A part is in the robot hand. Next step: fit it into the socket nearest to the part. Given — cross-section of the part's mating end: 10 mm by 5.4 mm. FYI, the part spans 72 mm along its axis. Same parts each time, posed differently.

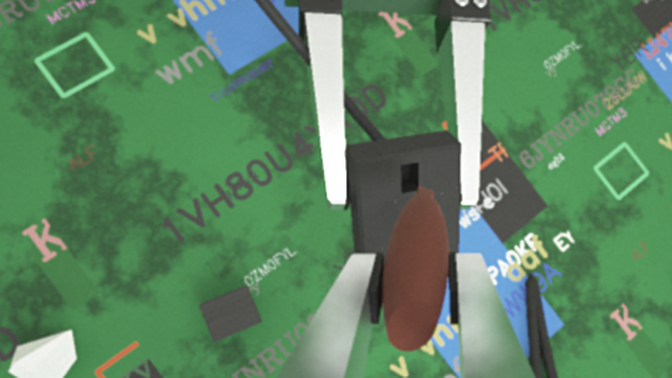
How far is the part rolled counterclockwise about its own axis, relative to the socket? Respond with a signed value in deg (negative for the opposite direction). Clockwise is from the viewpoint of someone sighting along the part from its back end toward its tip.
-23.9

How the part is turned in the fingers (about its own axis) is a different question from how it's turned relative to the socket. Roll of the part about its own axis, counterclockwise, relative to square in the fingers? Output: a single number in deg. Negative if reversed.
-23.9

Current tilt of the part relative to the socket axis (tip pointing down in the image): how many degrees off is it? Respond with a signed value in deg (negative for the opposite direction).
3.6
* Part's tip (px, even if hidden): (420, 200)
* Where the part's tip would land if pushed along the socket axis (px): (404, 178)
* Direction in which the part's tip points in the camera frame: [0.09, -0.43, 0.90]

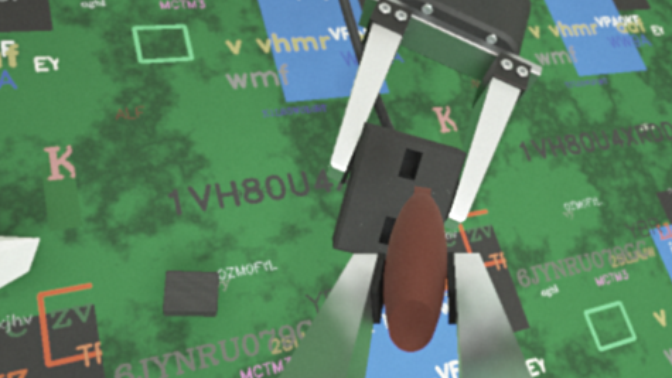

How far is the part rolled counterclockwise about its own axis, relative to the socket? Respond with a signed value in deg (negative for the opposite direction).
10.2

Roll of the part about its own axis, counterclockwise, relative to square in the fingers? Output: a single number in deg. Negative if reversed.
-9.3

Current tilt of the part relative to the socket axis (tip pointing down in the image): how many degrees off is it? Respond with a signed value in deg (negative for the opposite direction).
-9.4
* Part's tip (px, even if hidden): (421, 200)
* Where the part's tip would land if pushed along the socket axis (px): (406, 182)
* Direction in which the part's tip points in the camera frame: [0.09, -0.43, 0.90]

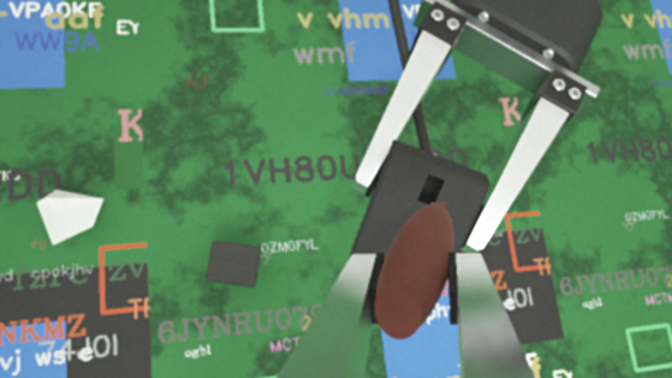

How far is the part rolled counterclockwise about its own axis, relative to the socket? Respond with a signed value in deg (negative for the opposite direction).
23.2

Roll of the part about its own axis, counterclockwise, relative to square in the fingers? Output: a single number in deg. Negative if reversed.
-0.1

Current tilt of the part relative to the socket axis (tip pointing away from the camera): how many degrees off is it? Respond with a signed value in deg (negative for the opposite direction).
4.1
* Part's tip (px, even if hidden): (439, 216)
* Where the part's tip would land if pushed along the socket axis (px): (437, 191)
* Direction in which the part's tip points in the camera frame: [0.22, -0.31, 0.92]

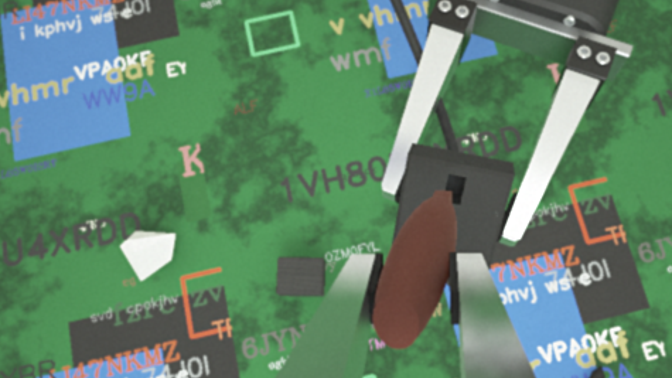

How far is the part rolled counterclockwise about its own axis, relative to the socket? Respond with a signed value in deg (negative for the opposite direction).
11.7

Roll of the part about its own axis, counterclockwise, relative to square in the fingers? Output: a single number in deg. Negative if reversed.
-0.1

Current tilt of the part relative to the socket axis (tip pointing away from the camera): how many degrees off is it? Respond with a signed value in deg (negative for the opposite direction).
0.1
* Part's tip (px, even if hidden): (443, 204)
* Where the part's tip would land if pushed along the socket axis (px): (448, 178)
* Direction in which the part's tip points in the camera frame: [0.25, -0.40, 0.88]

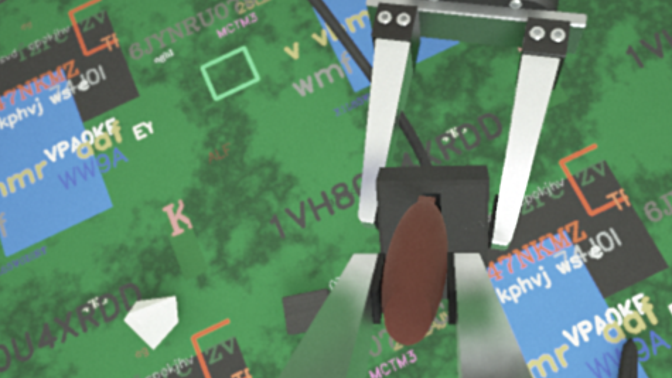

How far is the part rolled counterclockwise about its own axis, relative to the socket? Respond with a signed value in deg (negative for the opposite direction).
-7.0

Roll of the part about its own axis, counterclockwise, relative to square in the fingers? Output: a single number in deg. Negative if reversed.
-7.2

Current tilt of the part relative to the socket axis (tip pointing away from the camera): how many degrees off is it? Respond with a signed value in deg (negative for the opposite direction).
5.9
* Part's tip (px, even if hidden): (425, 210)
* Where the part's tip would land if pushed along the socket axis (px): (426, 195)
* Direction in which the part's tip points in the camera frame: [0.13, -0.36, 0.92]

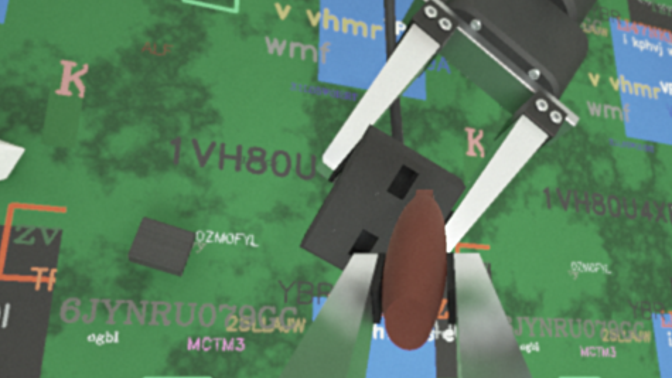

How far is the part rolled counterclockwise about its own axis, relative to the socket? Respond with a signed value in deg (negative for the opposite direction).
33.8

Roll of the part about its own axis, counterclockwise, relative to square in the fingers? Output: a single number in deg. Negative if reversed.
0.2

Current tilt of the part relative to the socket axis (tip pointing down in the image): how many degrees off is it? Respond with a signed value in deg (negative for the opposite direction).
-7.1
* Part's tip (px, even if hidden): (425, 202)
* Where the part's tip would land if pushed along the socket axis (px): (423, 194)
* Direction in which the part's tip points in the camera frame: [0.12, -0.41, 0.90]

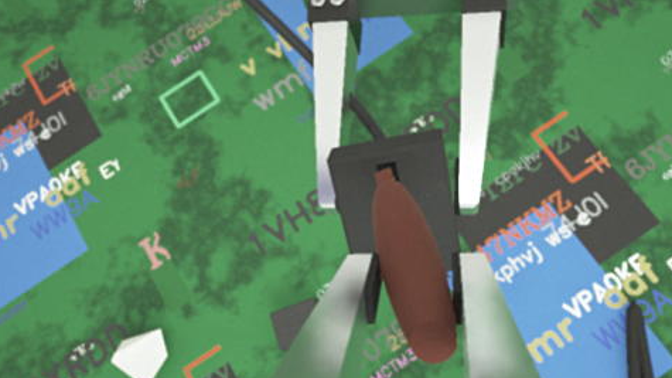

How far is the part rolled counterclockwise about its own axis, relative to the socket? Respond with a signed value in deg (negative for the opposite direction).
9.6

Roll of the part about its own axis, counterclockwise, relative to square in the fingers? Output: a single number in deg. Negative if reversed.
16.3

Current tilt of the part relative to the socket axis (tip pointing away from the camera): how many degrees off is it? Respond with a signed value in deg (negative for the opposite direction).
-9.3
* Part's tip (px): (387, 181)
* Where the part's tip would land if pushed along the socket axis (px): (387, 173)
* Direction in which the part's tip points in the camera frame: [-0.14, -0.57, 0.81]

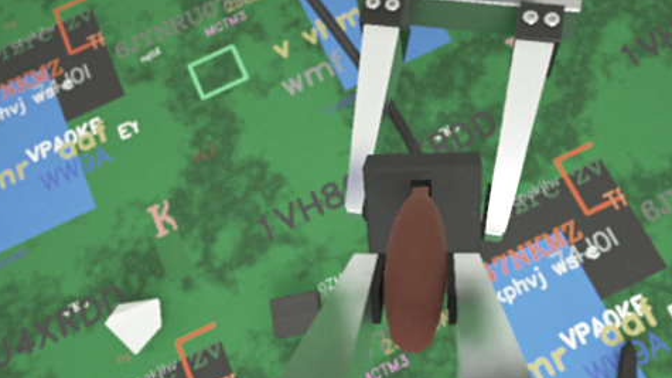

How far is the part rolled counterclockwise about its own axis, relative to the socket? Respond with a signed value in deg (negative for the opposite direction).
0.0

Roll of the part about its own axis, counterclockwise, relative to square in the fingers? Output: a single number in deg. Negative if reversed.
0.0

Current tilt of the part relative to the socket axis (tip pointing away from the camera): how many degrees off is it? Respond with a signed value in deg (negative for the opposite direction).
0.0
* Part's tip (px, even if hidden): (420, 200)
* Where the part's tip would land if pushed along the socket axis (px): (421, 195)
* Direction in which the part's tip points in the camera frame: [0.09, -0.43, 0.90]
